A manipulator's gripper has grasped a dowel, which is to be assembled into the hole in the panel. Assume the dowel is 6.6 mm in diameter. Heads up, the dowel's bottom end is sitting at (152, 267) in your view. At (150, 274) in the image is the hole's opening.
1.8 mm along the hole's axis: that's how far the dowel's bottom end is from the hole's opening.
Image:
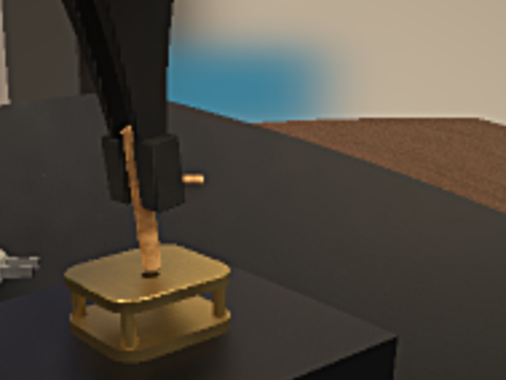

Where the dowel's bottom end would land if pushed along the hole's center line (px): (152, 272)
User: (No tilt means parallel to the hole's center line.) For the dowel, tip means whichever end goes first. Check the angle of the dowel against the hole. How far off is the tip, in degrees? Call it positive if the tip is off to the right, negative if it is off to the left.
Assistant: +5°
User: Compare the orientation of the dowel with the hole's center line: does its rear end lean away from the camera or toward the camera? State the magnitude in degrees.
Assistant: Can't tell exactly from this view: somewhere between 20° toward and 11° away. A closer look or another angle would help.
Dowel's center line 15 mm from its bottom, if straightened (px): (150, 225)
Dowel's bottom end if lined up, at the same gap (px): (149, 269)
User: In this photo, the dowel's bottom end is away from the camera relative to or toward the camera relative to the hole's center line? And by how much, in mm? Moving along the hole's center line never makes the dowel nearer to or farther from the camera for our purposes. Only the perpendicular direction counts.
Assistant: Can't tell exactly from this view: probably between 1 mm toward and 10 mm away. I'd look again from closer, or from another side.
